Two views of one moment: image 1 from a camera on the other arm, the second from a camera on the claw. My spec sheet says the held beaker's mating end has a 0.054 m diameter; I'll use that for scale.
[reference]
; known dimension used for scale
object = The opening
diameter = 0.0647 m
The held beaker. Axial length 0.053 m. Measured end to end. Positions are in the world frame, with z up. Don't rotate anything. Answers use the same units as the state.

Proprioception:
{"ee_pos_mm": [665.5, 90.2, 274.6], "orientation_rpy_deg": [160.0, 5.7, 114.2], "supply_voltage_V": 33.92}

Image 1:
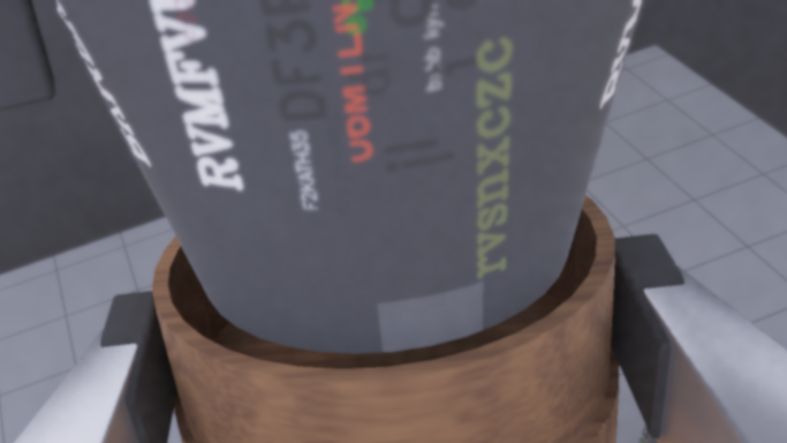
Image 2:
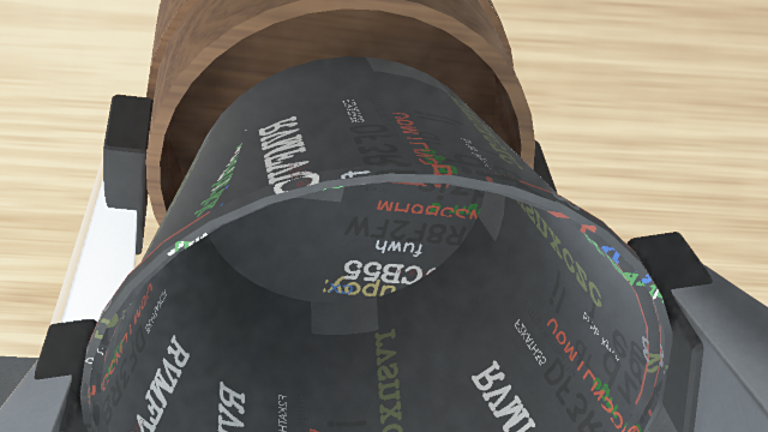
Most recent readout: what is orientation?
[160.0, 5.7, 114.2]

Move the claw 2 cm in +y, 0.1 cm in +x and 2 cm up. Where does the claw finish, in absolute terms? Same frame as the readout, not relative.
[666.5, 110.2, 294.6]
